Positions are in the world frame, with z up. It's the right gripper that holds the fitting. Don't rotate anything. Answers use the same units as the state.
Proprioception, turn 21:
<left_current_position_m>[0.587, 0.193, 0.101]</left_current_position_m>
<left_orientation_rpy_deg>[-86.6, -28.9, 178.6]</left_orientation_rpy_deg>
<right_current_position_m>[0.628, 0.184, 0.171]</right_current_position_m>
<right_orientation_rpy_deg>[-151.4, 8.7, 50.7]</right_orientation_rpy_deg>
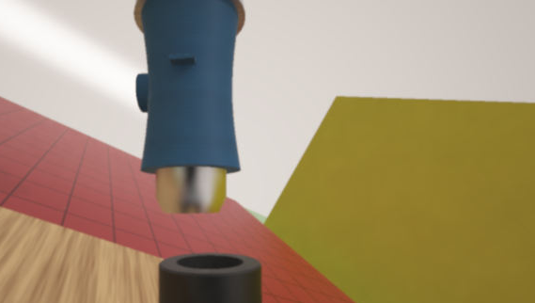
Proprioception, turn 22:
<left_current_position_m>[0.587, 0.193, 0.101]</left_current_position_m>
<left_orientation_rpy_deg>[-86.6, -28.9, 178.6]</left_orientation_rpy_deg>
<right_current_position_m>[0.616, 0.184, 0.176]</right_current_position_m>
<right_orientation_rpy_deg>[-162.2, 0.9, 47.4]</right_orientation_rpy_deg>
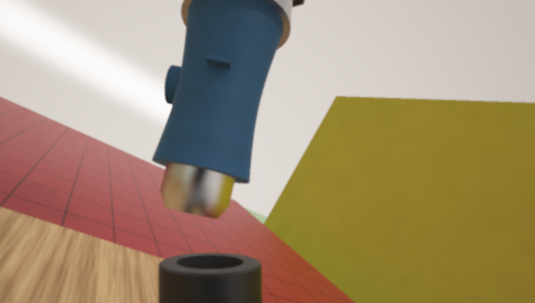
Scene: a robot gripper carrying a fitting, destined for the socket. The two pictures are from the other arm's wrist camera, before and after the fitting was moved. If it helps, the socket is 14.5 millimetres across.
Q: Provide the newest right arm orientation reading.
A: [-162.2, 0.9, 47.4]
